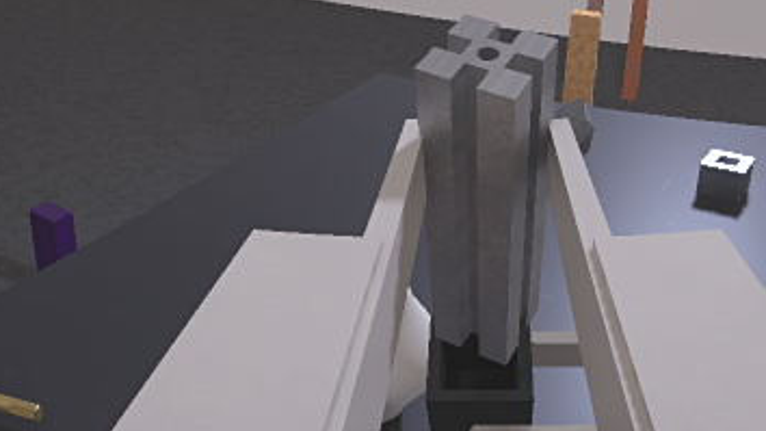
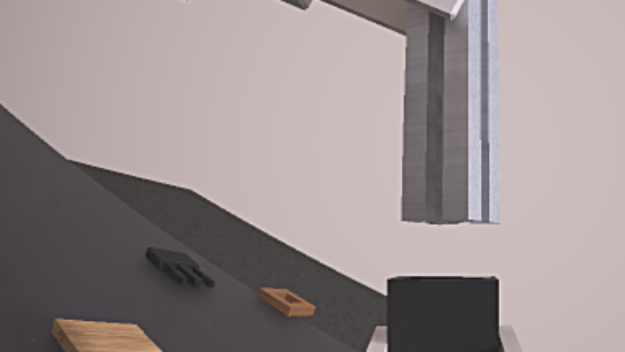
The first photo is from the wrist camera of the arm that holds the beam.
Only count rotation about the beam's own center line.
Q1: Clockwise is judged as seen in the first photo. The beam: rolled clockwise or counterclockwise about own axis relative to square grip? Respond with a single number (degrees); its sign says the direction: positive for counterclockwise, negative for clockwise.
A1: -26
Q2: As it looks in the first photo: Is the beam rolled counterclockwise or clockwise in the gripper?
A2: Clockwise
